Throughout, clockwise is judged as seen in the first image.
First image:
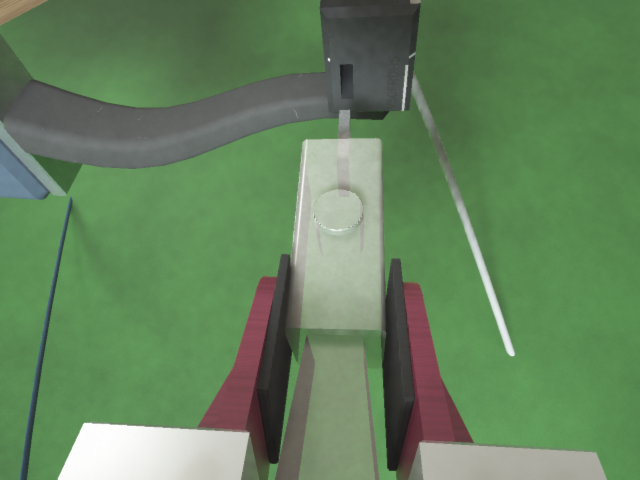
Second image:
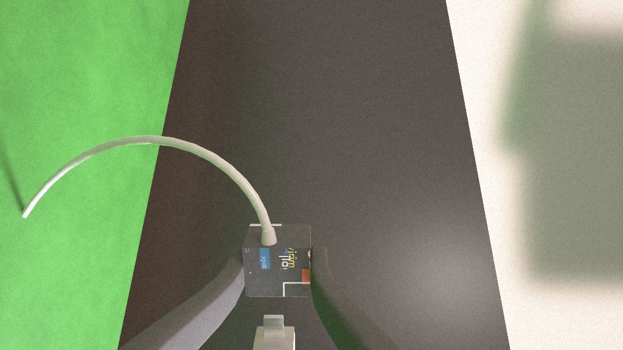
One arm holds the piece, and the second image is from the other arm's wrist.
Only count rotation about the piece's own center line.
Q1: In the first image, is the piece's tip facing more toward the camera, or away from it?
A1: away

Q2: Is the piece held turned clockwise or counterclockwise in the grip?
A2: counterclockwise
